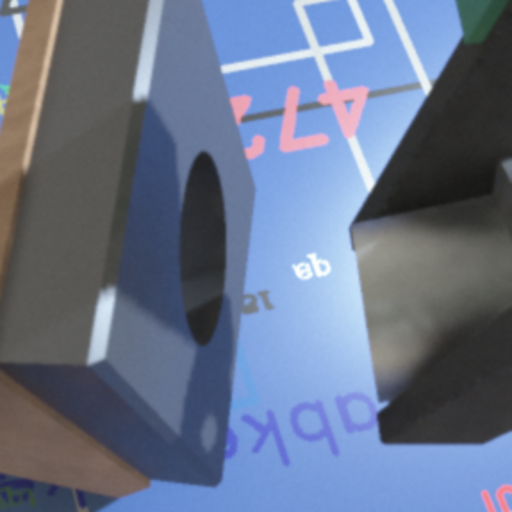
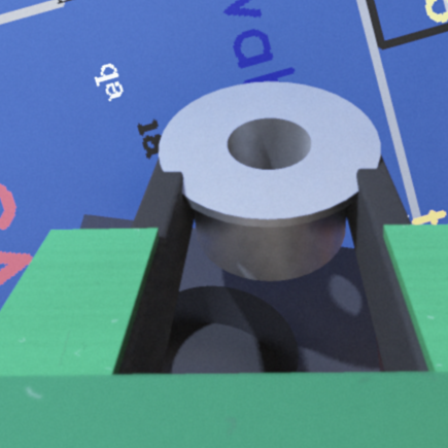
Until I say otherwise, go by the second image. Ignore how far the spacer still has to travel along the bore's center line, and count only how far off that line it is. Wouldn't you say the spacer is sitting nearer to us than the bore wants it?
No
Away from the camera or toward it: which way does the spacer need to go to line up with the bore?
toward
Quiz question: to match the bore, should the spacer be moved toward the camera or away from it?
Toward it
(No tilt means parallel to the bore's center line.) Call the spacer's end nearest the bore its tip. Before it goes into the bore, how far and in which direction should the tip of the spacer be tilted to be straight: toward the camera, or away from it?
3° toward the camera
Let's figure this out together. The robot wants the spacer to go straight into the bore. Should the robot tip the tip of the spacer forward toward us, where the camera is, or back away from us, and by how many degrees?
Forward toward us, 3 degrees.
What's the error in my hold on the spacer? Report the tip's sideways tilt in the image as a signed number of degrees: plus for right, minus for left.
9°
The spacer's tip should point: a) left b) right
a
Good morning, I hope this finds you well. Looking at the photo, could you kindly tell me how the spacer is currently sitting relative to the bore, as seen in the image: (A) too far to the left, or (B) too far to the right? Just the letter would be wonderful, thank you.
B
